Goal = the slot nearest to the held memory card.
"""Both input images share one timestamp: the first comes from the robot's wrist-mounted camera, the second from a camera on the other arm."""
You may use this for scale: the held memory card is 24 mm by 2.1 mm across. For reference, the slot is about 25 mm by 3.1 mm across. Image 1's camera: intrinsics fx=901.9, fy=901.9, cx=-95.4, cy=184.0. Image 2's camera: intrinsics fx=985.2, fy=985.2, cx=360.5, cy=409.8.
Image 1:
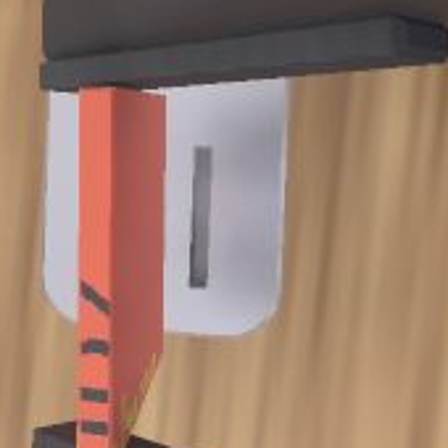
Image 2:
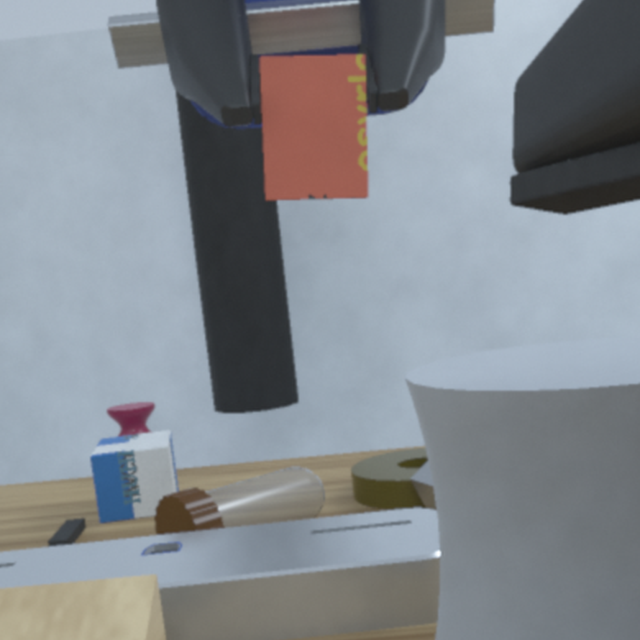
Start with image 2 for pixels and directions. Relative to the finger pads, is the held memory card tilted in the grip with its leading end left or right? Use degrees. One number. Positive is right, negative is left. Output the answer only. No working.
-4
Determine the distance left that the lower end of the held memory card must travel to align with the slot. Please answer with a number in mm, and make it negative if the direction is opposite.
-2.2
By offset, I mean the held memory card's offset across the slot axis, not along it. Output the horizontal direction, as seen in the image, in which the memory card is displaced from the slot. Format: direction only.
left
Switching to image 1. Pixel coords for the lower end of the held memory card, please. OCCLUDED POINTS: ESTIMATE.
(153, 225)
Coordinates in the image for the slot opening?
(200, 217)
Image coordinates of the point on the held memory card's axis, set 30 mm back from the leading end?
(100, 282)
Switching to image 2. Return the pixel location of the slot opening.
(361, 527)
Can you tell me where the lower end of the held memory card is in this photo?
(317, 199)
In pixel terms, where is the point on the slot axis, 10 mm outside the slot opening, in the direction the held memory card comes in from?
(357, 487)
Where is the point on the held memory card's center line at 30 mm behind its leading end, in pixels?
(312, 65)
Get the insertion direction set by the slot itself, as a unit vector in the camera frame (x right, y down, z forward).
[0.10, 0.98, 0.16]
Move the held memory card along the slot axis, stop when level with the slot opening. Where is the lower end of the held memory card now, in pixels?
(352, 527)
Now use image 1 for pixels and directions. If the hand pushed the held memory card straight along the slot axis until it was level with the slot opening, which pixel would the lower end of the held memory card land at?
(201, 205)
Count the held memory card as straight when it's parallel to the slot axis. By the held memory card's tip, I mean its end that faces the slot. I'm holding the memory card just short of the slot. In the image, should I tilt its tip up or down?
Down
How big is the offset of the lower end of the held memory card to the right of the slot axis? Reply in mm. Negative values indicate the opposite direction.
0.2
